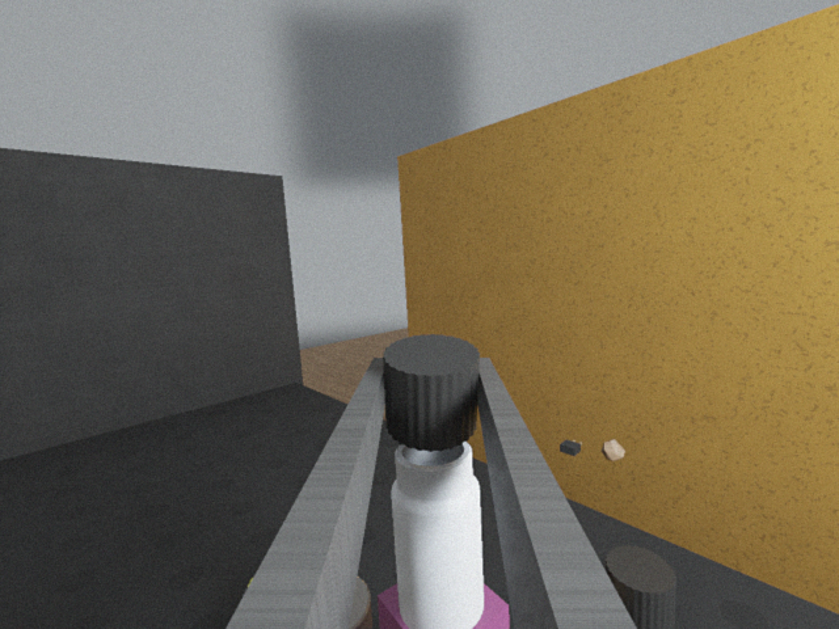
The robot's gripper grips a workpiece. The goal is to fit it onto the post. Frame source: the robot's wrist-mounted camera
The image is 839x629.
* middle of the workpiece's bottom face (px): [431, 421]
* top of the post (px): [433, 449]
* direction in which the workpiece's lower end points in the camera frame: [0.00, 0.94, 0.33]
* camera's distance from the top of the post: 17.1 cm
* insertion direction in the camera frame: [0.05, 0.99, 0.14]
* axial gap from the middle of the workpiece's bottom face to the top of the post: 8.6 mm
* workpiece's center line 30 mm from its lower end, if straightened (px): [427, 351]
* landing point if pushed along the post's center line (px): [432, 441]

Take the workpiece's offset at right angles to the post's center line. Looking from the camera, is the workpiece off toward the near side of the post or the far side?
Far side

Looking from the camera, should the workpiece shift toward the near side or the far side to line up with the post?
Near side

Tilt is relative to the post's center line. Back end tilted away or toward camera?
toward

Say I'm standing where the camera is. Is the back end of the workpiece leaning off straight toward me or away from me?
Toward

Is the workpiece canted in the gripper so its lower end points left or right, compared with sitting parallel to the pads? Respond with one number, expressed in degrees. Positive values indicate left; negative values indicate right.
0

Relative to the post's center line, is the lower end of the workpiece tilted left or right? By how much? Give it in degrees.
left, 3 degrees
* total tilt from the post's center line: 12 degrees
